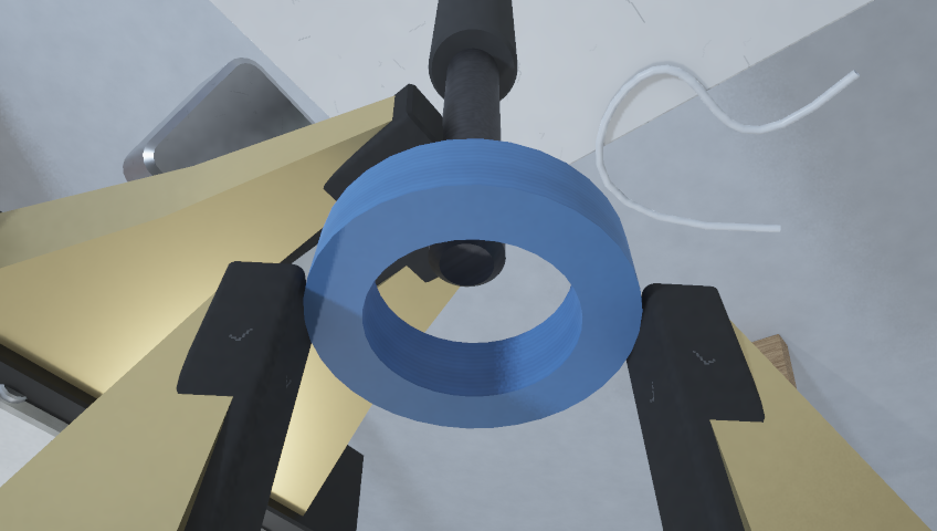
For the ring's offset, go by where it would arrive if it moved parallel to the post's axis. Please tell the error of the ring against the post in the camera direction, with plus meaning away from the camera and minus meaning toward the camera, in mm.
-1.6 mm

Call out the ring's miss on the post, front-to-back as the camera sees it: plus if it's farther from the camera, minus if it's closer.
-1.6 mm

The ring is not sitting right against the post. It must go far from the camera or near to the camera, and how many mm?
Far from the camera, by 1.6 mm.

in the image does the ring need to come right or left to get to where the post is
left
